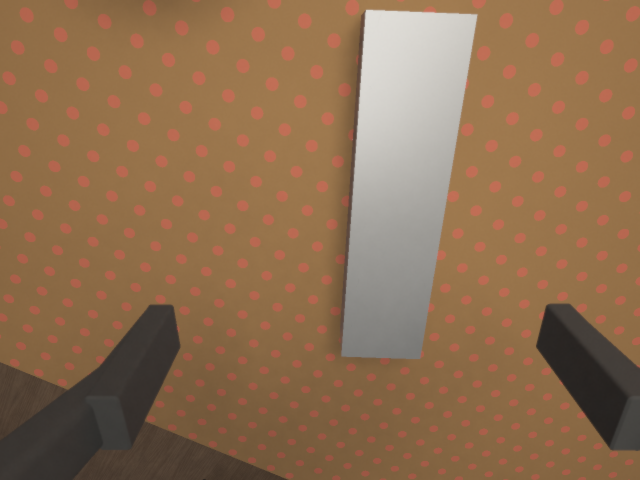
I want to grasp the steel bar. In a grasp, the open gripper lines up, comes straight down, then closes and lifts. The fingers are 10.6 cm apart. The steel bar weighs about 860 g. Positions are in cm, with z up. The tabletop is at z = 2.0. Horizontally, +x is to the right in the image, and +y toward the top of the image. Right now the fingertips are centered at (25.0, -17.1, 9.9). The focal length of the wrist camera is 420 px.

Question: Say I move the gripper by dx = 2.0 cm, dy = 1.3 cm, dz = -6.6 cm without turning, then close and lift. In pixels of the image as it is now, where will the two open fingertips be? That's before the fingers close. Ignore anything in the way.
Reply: (269, 210) and (519, 209)

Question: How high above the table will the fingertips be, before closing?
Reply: 1.4 cm

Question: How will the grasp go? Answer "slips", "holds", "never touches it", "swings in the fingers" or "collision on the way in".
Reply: holds

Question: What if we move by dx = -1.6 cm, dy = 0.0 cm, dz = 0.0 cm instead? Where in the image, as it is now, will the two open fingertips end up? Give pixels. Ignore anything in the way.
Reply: (122, 326) and (483, 325)

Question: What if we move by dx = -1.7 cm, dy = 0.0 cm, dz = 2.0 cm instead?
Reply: (83, 374) and (509, 374)
